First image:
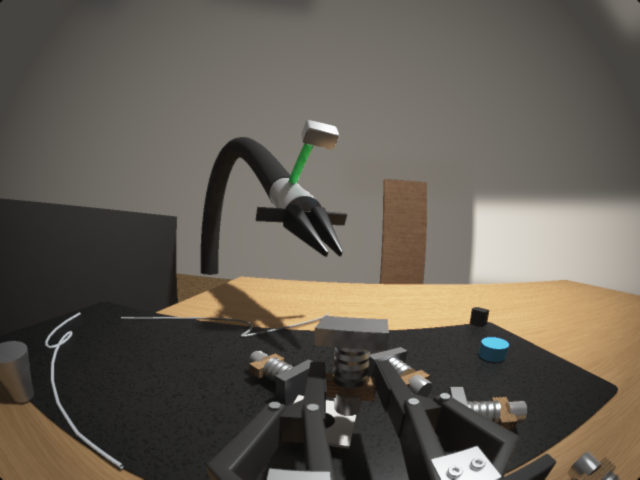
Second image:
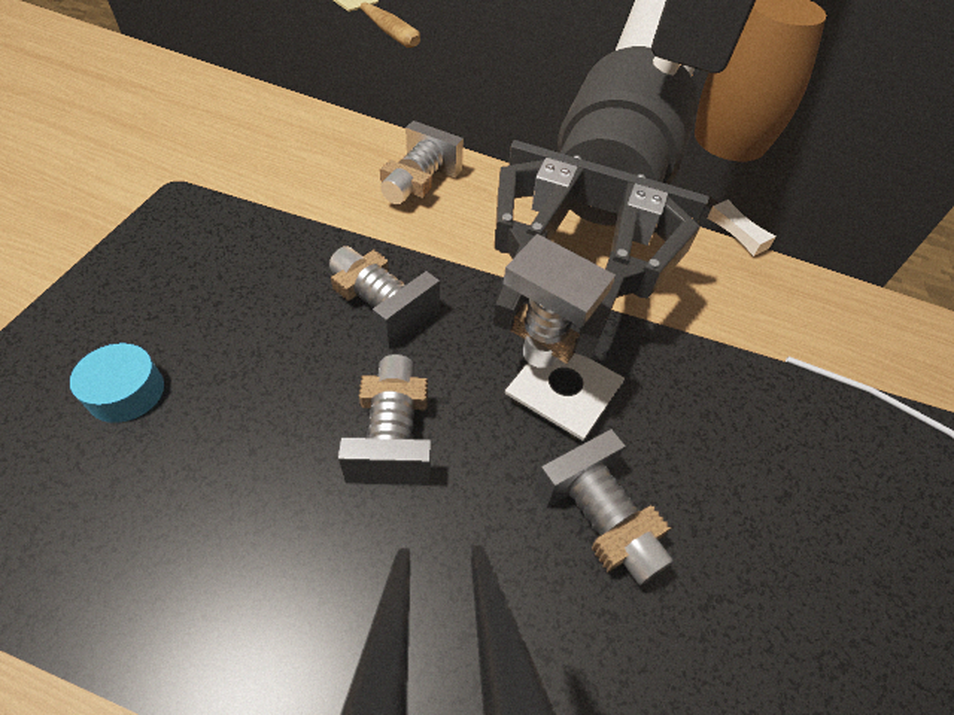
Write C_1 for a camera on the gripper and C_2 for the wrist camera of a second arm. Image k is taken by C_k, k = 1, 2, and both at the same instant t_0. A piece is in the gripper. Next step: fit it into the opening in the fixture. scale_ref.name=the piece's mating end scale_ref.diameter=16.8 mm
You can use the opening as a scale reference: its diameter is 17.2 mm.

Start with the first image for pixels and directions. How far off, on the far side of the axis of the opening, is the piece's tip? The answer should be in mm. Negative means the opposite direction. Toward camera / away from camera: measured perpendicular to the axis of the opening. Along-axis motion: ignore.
0
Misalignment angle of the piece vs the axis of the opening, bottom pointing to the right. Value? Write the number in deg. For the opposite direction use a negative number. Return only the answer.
1
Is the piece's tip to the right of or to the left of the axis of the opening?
Right
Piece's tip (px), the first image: [347, 408]
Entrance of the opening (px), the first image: [321, 419]
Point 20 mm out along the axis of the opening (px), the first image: [322, 396]
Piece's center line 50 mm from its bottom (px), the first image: [353, 335]
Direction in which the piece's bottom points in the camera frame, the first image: [-0.02, 1.00, -0.02]
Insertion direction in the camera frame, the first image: [-0.04, 1.00, 0.02]
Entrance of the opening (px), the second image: [565, 381]
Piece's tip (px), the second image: [540, 353]
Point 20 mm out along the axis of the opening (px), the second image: [573, 356]
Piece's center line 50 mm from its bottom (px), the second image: [557, 282]
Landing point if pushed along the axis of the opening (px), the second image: [536, 368]
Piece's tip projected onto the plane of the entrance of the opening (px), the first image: [346, 421]
